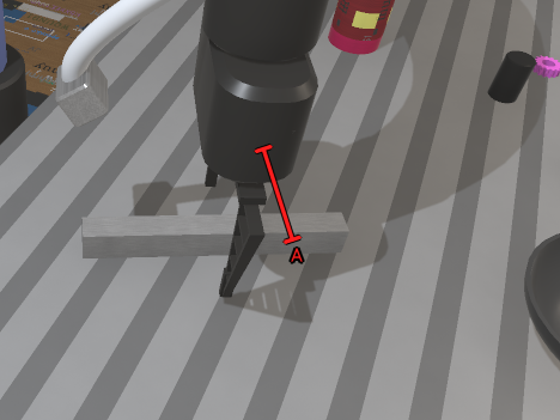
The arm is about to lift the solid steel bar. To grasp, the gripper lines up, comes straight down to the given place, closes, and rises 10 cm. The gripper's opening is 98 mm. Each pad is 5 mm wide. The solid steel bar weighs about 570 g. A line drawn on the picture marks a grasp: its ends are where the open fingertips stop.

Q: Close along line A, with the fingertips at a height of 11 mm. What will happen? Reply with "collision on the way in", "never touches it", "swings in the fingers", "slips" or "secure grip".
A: collision on the way in
